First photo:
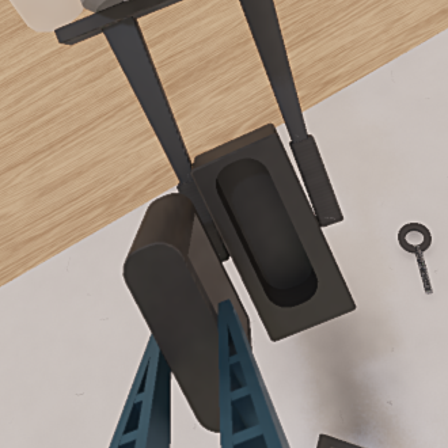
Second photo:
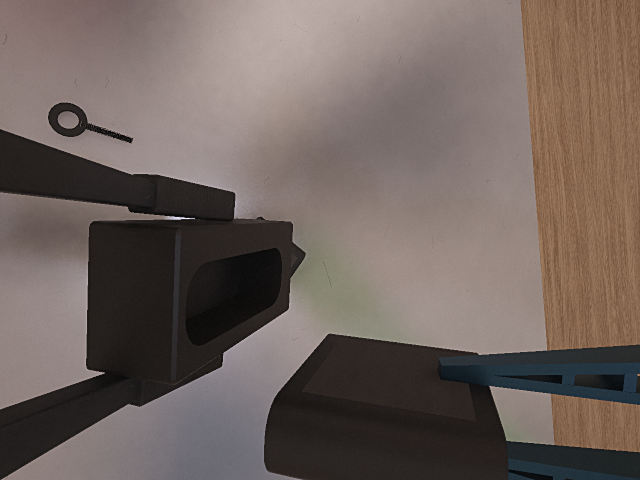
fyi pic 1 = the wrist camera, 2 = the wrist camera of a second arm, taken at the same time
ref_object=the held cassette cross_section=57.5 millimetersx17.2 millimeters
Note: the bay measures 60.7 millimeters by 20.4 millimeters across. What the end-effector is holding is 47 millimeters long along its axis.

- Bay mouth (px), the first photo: (267, 234)
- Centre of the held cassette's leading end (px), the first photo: (198, 270)
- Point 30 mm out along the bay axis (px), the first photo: (273, 266)
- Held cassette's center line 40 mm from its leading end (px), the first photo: (191, 328)
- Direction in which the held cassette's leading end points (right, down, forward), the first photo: [0.05, -0.18, 0.98]
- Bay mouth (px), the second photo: (245, 287)
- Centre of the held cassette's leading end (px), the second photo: (305, 388)
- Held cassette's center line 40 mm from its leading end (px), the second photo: (458, 413)
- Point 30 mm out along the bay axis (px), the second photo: (344, 298)
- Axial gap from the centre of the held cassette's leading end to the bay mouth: 21.7 mm
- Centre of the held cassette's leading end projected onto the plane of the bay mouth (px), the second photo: (233, 376)
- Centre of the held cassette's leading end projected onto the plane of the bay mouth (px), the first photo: (201, 247)
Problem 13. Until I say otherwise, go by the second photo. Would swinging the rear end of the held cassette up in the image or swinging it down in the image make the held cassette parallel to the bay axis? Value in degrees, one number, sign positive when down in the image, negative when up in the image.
0
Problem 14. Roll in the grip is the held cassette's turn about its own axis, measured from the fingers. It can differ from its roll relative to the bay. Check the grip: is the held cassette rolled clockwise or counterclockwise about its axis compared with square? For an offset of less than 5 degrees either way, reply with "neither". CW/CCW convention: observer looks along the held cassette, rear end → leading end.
neither
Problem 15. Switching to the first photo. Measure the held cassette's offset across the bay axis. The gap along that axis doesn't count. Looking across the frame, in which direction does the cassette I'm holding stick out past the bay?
To the left.
